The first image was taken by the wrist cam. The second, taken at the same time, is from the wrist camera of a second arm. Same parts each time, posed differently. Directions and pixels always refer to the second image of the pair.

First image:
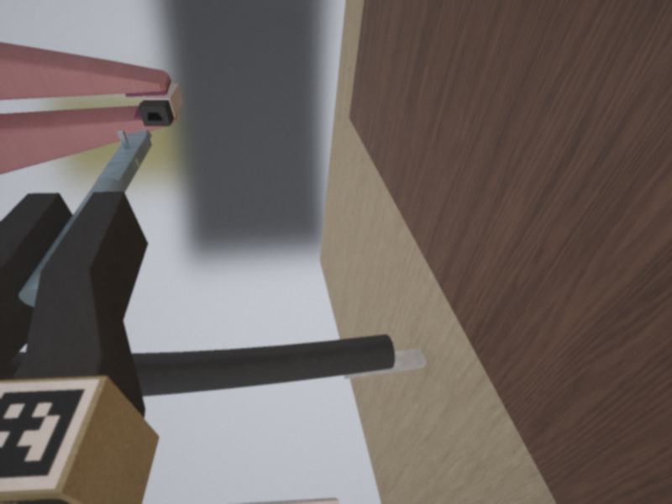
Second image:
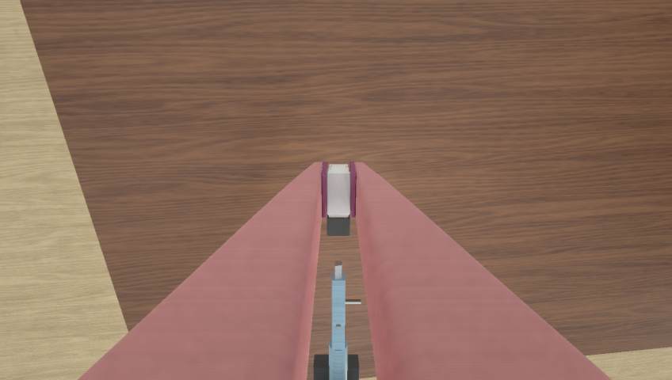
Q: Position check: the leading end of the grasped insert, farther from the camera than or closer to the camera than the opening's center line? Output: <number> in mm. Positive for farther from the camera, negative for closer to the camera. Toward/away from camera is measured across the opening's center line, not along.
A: 0.0
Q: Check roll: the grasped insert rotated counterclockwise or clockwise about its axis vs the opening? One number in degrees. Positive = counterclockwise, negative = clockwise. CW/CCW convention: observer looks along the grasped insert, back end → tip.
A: 0

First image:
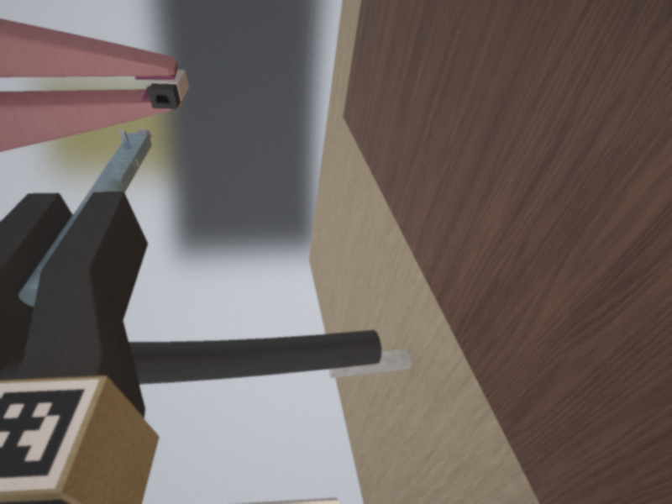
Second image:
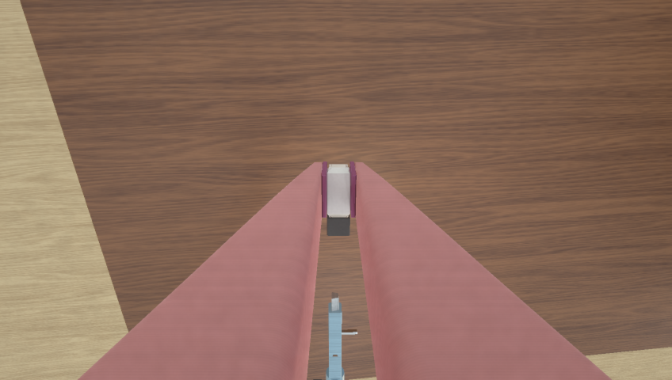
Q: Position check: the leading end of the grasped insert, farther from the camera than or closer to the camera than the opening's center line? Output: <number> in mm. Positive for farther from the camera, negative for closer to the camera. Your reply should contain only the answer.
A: 0.0
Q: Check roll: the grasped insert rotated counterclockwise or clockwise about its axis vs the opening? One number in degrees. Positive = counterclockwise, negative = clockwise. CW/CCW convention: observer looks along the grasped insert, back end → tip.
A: -1

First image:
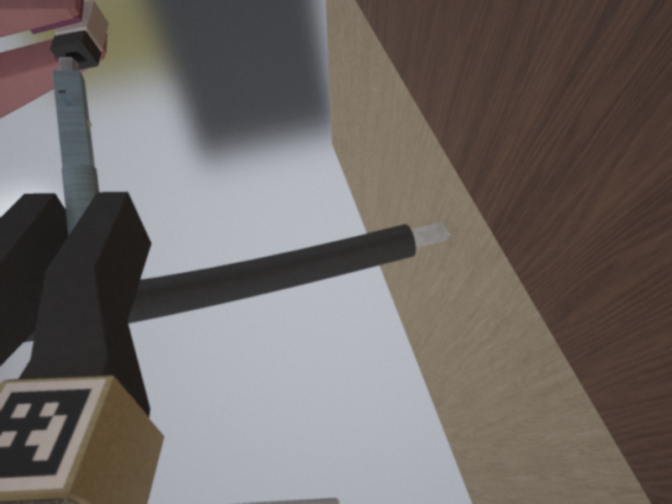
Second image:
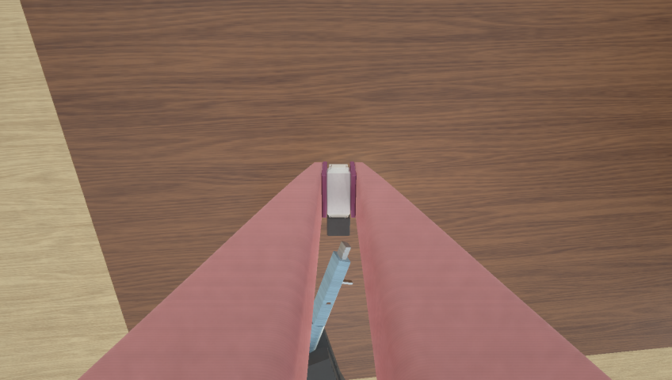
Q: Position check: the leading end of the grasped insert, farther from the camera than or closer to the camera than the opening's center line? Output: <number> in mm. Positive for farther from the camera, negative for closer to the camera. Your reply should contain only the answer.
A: 1.2
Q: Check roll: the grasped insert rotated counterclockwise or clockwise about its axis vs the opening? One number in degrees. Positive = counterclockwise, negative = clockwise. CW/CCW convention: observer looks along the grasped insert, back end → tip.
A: -21

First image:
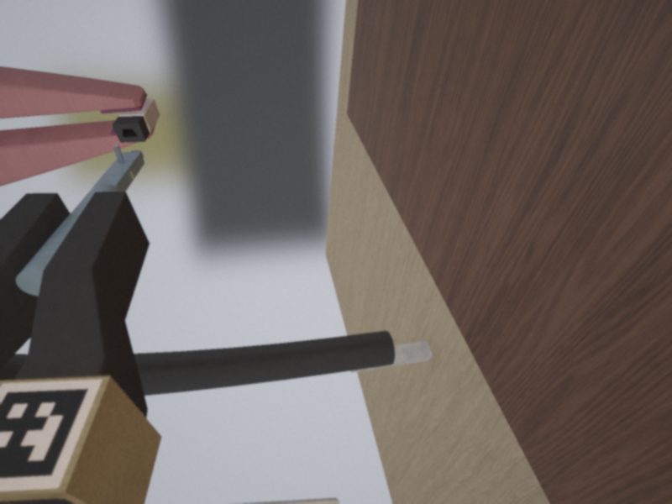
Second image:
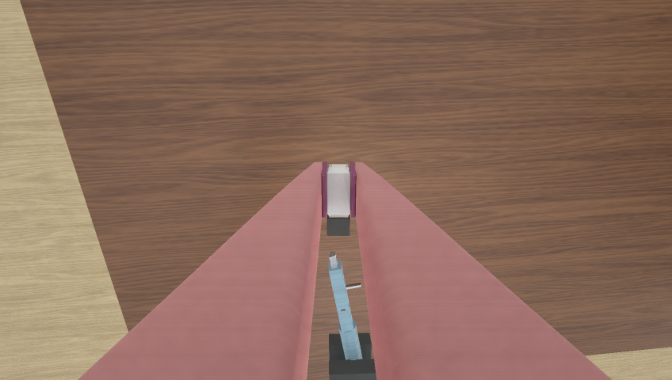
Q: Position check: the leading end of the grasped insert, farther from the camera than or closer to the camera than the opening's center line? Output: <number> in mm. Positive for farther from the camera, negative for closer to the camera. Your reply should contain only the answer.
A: 5.8
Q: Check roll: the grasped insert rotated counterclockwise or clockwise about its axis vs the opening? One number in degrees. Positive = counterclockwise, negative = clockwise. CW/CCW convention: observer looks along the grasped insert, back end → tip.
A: -1

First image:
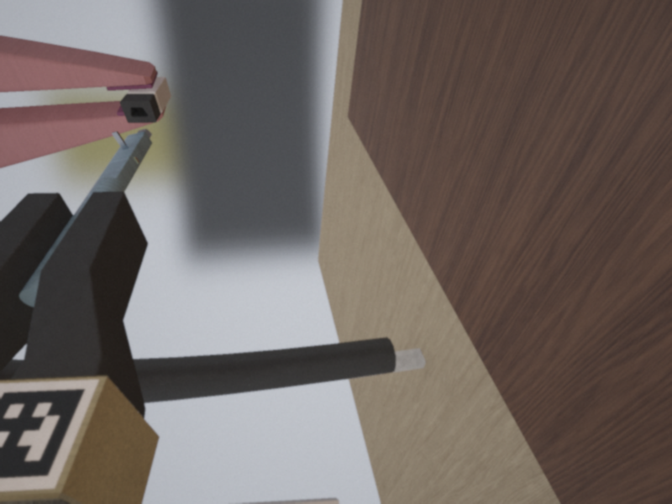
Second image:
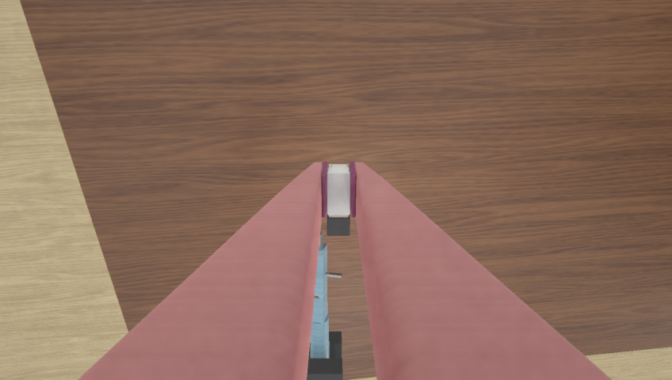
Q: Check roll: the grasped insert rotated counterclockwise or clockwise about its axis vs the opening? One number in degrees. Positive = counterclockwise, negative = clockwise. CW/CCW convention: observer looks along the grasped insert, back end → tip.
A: 13
